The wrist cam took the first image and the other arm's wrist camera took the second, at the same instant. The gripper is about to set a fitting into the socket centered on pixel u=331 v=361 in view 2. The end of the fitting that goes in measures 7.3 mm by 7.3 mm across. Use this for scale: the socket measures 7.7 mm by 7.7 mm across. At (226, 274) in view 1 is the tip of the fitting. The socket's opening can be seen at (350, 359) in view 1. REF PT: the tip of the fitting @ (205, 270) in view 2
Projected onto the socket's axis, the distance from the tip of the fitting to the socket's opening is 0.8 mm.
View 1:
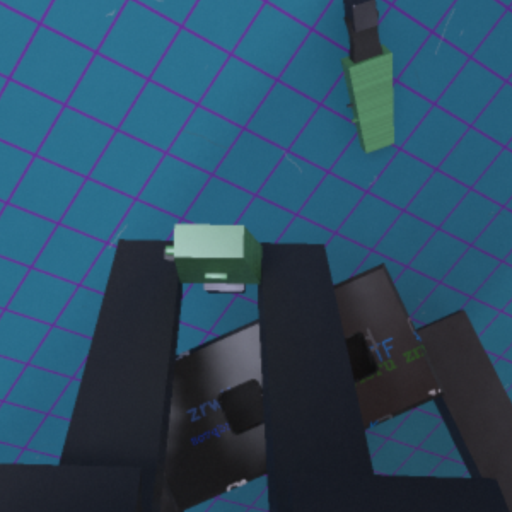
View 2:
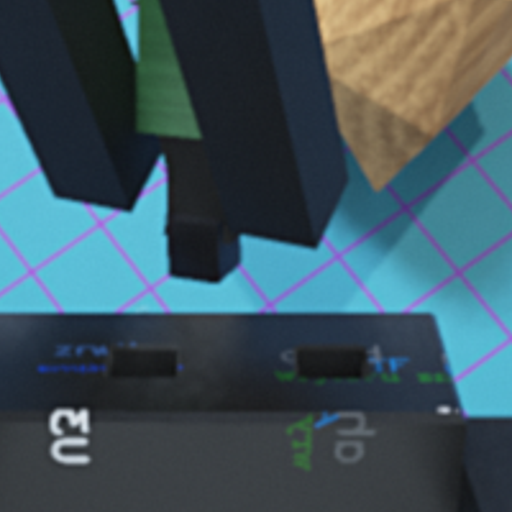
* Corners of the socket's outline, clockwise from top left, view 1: (322, 349), (360, 332), (378, 370), (340, 387)
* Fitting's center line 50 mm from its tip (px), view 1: (208, 241)
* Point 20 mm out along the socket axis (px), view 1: (364, 356)
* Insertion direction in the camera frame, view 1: [0.05, 0.10, 0.99]
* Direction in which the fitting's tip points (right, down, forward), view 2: [0.06, 0.83, 0.56]
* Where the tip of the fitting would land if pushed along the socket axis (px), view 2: (205, 276)
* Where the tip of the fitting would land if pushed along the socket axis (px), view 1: (226, 274)
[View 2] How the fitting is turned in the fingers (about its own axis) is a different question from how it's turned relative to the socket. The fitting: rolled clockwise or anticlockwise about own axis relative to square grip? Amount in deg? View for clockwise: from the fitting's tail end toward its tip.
0°
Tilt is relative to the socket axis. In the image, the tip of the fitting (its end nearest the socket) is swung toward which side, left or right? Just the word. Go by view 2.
right
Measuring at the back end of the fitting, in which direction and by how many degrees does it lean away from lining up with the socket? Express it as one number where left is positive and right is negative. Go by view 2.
+3°
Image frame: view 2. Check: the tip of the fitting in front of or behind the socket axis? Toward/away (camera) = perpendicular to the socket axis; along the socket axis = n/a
Behind
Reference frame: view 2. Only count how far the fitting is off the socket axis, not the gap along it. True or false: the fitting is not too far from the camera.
False
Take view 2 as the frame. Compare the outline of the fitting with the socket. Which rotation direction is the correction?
Counterclockwise
